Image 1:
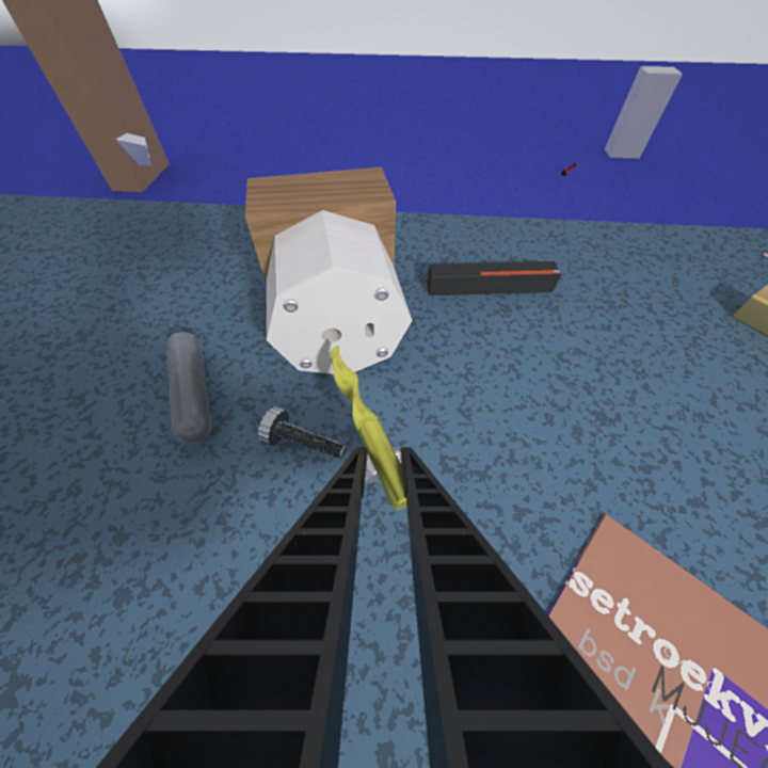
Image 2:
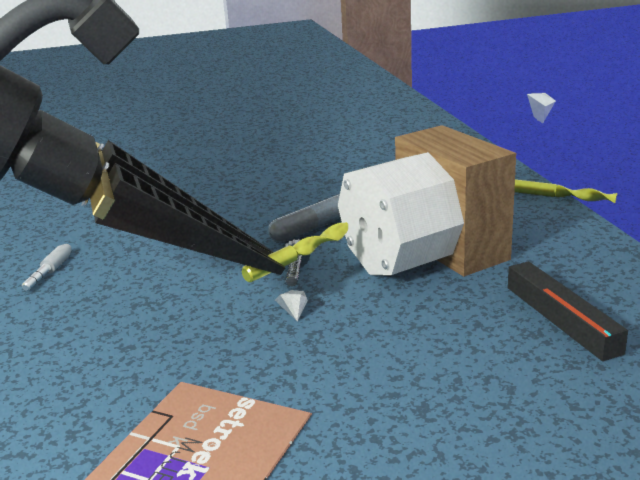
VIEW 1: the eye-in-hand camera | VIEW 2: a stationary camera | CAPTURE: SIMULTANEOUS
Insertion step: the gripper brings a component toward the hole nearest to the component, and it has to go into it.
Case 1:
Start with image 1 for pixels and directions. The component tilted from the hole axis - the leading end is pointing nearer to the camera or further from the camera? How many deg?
1° nearer
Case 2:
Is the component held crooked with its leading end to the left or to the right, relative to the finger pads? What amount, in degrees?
24° left
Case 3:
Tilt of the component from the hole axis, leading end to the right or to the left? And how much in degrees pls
13° left
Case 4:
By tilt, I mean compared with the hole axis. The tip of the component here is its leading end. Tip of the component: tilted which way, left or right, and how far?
13° to the left
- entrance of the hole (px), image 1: [331, 335]
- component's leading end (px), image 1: [334, 352]
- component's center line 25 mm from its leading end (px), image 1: [352, 390]
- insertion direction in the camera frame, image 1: [-0.19, -0.79, 0.59]
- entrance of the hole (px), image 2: [363, 224]
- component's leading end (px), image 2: [345, 228]
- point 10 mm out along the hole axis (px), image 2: [350, 228]
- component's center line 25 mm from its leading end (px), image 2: [317, 241]
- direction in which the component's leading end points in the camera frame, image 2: [0.74, -0.35, 0.58]
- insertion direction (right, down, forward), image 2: [0.87, -0.26, 0.42]
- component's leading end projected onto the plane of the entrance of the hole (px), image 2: [363, 222]
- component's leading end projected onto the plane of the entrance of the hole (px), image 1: [331, 333]
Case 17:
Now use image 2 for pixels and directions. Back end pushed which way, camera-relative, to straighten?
Away from the camera.
